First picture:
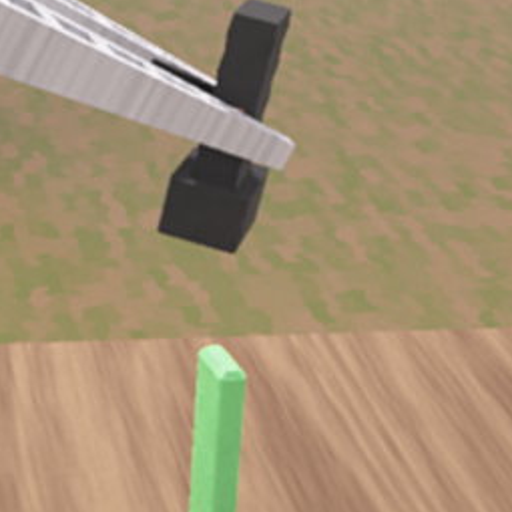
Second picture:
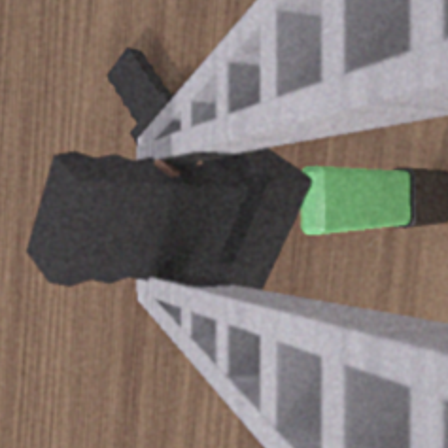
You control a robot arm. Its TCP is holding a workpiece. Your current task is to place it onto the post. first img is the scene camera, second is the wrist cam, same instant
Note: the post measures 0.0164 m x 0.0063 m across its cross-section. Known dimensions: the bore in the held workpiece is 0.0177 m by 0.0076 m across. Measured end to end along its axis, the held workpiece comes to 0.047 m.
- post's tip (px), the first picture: [222, 358]
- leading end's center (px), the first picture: [207, 225]
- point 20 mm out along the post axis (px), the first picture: [228, 273]
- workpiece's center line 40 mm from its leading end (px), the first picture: [254, 43]
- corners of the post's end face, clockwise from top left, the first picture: [205, 346], [219, 345], [240, 370], [226, 371]
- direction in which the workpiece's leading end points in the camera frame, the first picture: [-0.20, 0.88, 0.43]
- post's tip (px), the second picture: [309, 200]
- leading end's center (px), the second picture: [257, 219]
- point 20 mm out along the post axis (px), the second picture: [265, 201]
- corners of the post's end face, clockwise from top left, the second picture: [303, 172], [315, 172], [316, 228], [304, 228]
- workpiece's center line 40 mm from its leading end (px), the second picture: [88, 219]
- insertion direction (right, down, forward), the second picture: [0.65, -0.03, 0.76]
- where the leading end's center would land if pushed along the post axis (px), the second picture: [326, 214]
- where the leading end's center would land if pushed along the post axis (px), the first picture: [199, 353]
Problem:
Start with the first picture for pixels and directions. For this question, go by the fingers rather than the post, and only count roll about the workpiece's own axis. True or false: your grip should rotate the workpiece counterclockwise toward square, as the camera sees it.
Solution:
True
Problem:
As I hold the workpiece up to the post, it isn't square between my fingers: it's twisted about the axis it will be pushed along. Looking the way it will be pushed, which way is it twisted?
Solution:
Clockwise
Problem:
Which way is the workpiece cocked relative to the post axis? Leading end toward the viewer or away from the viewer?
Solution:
toward
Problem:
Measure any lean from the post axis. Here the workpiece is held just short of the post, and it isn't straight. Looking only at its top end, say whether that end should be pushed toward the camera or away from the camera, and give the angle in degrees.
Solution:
Toward the camera, 2°
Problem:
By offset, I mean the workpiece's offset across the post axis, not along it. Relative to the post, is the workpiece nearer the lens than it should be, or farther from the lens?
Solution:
Farther
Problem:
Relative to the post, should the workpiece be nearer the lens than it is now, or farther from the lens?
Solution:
Nearer
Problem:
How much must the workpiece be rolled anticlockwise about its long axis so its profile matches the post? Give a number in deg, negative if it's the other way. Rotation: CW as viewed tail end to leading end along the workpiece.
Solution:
31
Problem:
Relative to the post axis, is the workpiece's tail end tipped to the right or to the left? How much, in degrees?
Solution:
right, 11 degrees
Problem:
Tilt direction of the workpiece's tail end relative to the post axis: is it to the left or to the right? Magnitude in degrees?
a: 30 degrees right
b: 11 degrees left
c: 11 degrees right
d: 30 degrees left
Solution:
c
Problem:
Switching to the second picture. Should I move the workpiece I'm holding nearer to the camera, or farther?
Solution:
I should move it farther.
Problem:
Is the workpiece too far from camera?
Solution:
No
